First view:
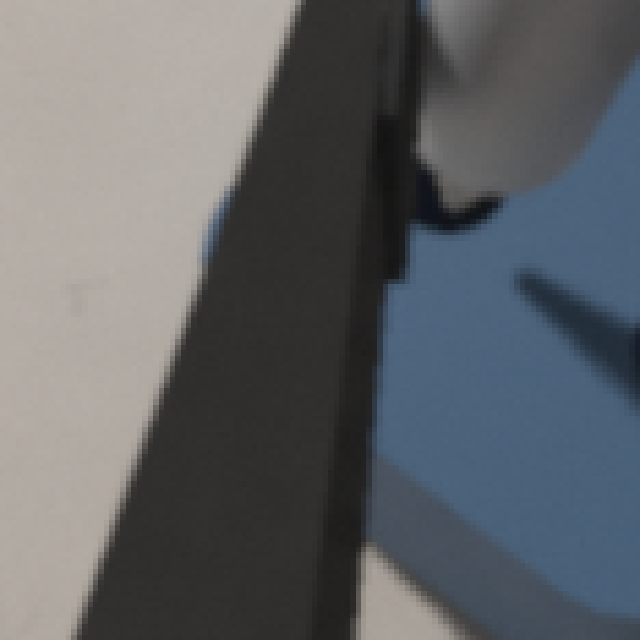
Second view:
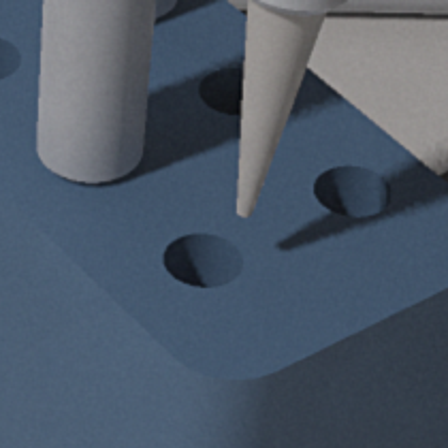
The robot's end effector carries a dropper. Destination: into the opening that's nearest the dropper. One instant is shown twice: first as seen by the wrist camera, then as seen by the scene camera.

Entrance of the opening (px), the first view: [450, 172]
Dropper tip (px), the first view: [455, 197]
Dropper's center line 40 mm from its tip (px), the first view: [534, 22]
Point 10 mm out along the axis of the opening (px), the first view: [441, 128]
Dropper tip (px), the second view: [244, 212]
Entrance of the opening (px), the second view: [203, 260]
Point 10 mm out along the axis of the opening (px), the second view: [212, 182]
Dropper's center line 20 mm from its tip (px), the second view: [282, 29]
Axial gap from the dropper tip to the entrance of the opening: 6.6 mm
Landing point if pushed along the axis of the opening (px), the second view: [237, 263]
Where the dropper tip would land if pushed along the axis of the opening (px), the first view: [461, 224]
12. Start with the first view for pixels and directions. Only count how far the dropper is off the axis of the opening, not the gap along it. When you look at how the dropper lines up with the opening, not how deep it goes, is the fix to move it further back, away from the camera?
Yes
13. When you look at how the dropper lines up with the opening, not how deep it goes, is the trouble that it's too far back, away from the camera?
No
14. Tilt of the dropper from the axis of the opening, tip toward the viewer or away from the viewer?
Away
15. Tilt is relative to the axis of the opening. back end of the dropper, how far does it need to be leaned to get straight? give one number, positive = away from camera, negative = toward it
+4°
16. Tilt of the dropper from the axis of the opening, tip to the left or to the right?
Left
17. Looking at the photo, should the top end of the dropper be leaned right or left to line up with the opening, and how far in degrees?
Left, 8°
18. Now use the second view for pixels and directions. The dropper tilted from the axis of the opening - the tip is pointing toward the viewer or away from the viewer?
Toward
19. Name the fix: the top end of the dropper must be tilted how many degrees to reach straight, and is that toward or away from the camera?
9 degrees toward the camera
